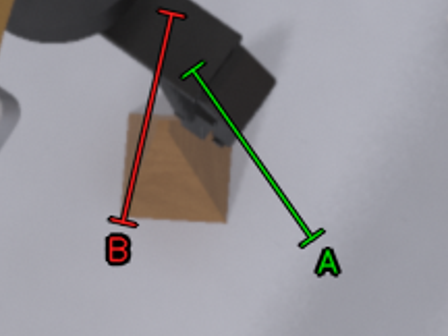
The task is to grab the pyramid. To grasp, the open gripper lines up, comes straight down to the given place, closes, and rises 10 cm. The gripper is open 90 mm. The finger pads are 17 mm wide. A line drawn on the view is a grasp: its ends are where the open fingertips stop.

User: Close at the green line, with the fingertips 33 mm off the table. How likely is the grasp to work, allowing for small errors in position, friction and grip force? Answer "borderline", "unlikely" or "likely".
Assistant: unlikely
